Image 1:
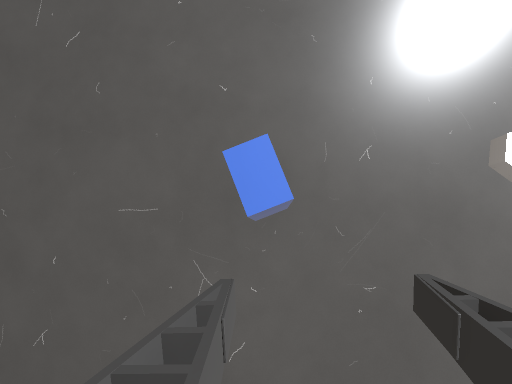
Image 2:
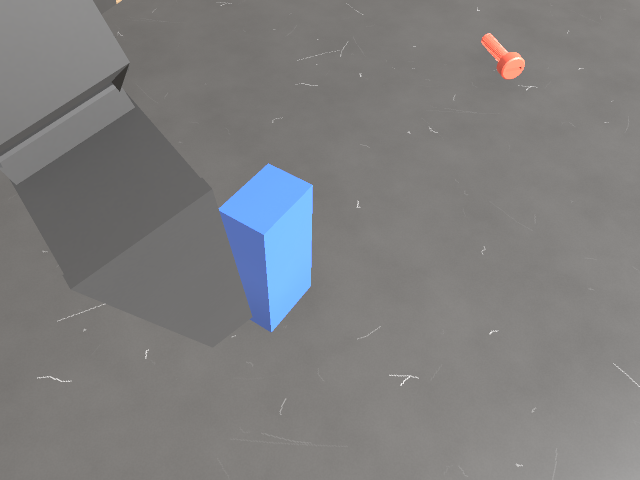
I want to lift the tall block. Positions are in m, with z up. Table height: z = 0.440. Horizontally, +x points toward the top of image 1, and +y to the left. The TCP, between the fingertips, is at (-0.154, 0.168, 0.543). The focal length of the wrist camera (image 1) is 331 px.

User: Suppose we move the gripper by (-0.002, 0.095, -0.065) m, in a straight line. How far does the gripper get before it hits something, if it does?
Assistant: All the way

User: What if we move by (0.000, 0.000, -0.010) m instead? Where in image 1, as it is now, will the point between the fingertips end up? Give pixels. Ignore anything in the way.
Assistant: (319, 289)

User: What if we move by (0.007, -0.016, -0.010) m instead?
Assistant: (357, 272)

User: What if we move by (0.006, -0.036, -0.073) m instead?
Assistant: (364, 262)

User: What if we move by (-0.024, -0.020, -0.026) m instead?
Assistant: (361, 338)

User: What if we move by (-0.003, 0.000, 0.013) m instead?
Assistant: (328, 311)

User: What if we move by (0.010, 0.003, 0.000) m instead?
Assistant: (314, 269)

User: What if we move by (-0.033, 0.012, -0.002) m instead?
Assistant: (293, 381)
